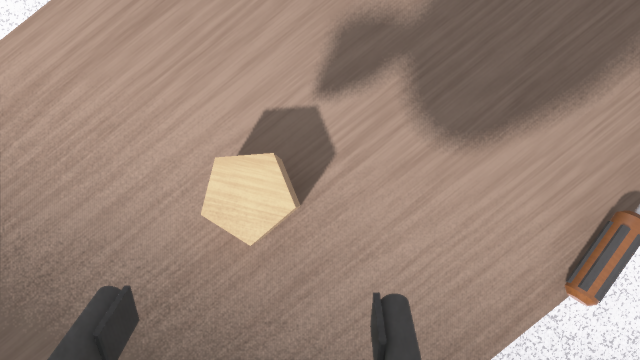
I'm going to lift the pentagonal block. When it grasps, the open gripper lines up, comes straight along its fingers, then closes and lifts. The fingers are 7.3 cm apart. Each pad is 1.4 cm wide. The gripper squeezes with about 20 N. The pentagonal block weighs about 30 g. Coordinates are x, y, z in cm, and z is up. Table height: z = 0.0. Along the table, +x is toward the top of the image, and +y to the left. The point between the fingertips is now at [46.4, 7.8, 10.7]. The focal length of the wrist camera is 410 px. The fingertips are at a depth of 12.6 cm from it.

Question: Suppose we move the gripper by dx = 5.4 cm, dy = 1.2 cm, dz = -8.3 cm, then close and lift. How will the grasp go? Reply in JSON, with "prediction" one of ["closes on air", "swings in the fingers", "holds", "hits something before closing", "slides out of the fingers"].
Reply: {"prediction": "holds"}

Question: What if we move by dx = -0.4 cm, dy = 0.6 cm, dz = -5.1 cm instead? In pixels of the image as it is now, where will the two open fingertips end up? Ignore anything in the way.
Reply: [177, 282] and [345, 287]
